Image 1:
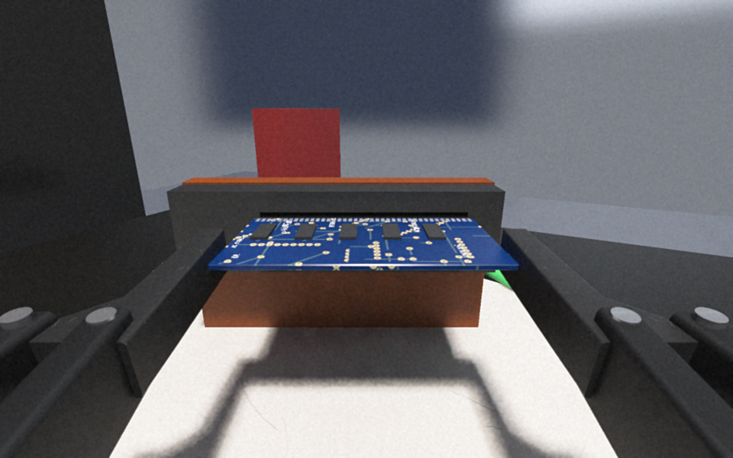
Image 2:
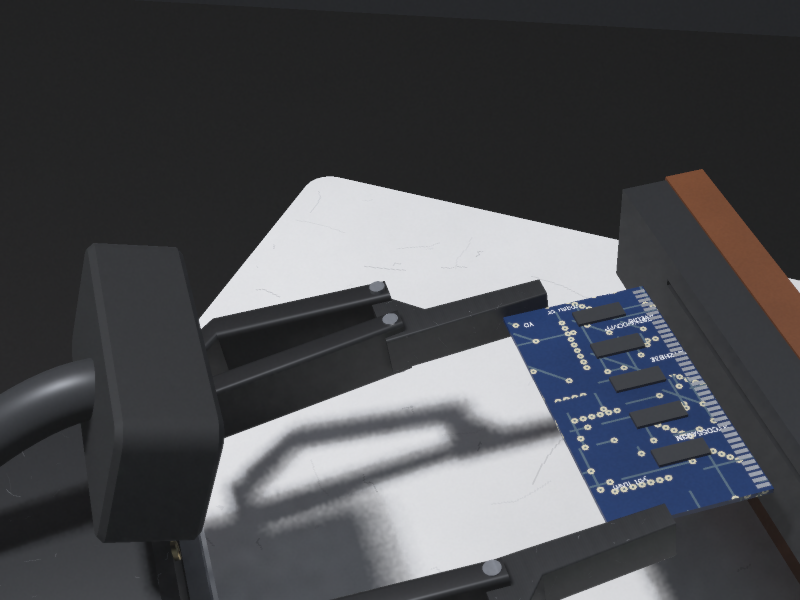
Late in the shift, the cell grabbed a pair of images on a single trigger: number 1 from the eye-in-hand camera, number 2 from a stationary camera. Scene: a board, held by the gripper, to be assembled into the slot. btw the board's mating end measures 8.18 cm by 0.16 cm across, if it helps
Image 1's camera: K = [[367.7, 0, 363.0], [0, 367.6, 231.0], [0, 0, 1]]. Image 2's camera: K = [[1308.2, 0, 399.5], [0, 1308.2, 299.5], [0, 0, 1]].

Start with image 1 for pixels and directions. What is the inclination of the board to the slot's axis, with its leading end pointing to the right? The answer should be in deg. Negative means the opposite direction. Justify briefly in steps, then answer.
Leading end at (363, 220)
30 mm back along its center line: (363, 249)
If it were straight, that would be at (363, 249)
The difference has a component of 0.0 px to the right
At about 3.35 px/mm, that's 0.0 / 3.35 = 0.0 mm
Its rear end leans asin(0.0 / 30) = 0° that way
So: 0
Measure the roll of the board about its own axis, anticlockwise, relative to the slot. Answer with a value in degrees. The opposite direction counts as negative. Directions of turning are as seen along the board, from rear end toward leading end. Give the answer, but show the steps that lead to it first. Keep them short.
Across its leading end, its midline runs from (259, 220) to (467, 220)
Matched to the slot, that would run from (259, 220) to (467, 220)
So it's rolled about 0°
So: 0
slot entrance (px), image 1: (363, 215)
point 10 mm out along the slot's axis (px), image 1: (363, 222)
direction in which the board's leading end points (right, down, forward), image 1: [0.00, -0.32, 0.95]
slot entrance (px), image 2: (729, 375)
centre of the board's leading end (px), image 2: (703, 380)
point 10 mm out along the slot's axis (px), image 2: (696, 383)
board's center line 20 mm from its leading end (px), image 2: (634, 397)
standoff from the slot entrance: 7.9 mm
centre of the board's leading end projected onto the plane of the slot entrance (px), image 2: (729, 374)
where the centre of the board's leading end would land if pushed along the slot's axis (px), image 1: (363, 214)
